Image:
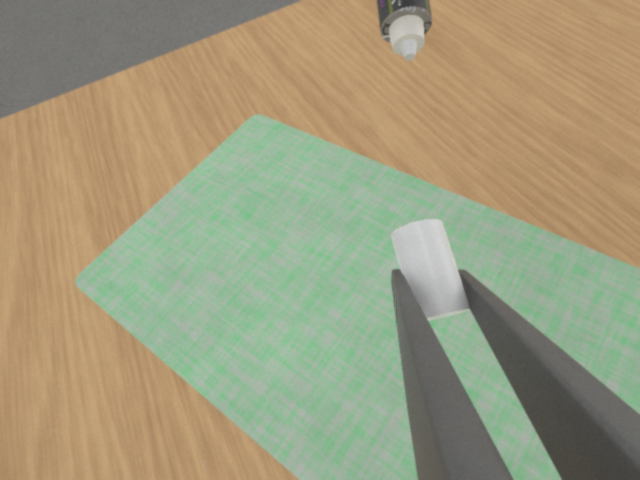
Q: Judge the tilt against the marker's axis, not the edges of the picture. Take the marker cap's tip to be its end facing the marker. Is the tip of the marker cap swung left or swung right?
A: It's swung left.
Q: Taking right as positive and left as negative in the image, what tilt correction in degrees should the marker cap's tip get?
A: 9°
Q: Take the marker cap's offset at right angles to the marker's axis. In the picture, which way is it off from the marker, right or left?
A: left
